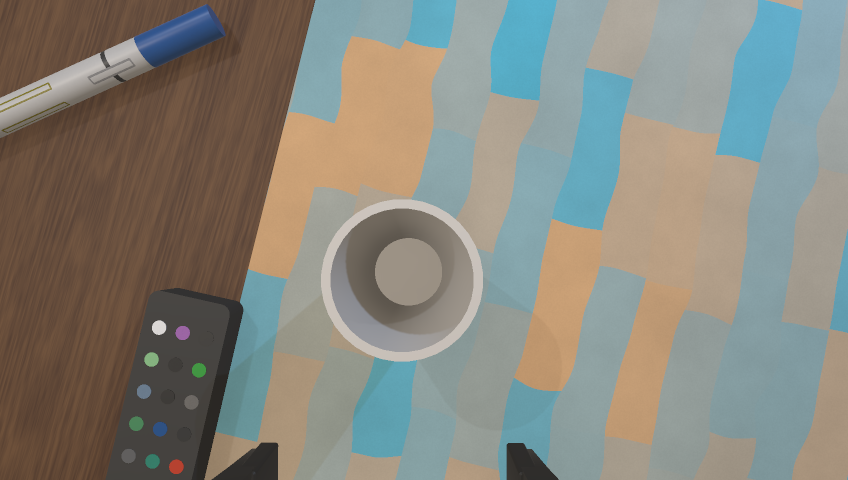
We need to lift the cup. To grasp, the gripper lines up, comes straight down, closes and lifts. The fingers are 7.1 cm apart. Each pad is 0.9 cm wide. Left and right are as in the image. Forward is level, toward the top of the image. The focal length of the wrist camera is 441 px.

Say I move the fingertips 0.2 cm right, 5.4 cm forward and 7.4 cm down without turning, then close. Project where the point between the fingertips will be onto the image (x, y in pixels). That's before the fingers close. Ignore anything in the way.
(408, 275)

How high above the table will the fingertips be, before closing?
2.1 cm

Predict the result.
It's held firmly, and lifts cleanly.

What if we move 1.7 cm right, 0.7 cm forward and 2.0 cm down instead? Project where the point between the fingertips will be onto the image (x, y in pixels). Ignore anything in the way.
(442, 417)

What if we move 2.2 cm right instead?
(464, 461)

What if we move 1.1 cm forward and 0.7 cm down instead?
(394, 418)
